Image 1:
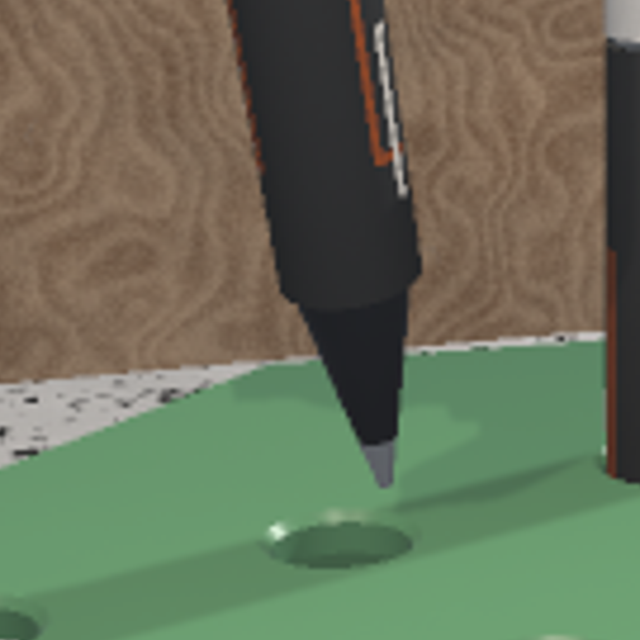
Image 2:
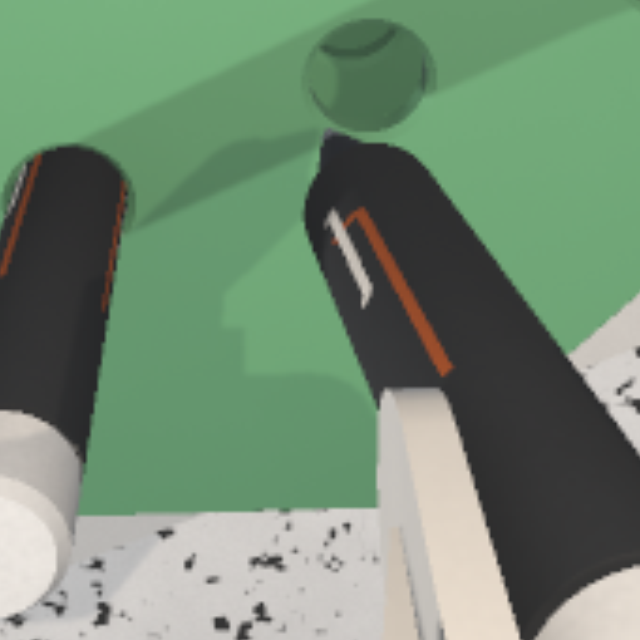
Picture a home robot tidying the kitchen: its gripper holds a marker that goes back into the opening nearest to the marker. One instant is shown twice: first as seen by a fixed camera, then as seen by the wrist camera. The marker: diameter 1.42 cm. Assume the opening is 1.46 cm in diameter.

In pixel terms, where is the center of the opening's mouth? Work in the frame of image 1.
(340, 538)
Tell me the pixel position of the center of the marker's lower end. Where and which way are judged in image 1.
(385, 485)
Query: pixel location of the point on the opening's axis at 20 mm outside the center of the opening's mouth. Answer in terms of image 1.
(328, 346)
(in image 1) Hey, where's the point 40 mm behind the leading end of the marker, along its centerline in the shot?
(322, 108)
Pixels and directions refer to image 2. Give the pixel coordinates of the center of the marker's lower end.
(328, 134)
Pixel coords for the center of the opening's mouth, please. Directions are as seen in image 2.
(369, 82)
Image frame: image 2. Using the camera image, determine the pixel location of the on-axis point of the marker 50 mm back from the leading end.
(448, 346)
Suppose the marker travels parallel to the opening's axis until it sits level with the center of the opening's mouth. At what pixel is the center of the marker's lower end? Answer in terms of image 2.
(326, 120)
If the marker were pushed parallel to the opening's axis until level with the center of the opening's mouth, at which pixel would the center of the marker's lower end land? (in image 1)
(387, 517)
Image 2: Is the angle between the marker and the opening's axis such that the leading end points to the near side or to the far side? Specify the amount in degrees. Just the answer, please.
far side, 7°
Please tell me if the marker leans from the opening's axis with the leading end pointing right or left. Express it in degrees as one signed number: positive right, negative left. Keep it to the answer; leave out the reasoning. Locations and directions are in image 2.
-8
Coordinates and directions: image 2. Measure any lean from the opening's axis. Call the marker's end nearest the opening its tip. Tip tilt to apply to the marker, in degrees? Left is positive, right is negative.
-8°
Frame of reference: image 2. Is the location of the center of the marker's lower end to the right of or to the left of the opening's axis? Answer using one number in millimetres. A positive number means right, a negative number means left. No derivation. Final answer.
-6.2
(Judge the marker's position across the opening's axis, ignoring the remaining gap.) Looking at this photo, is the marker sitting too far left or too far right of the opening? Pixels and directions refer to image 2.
It's sitting too far left.
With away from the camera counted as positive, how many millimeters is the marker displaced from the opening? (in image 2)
3.9 mm
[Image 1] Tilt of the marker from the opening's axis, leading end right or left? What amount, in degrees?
right, 6°
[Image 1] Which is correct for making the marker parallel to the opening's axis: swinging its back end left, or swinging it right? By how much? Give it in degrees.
right, 6°
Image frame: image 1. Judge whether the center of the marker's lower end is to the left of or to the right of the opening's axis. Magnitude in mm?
right, 4.9 mm
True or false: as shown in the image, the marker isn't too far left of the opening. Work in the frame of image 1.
True
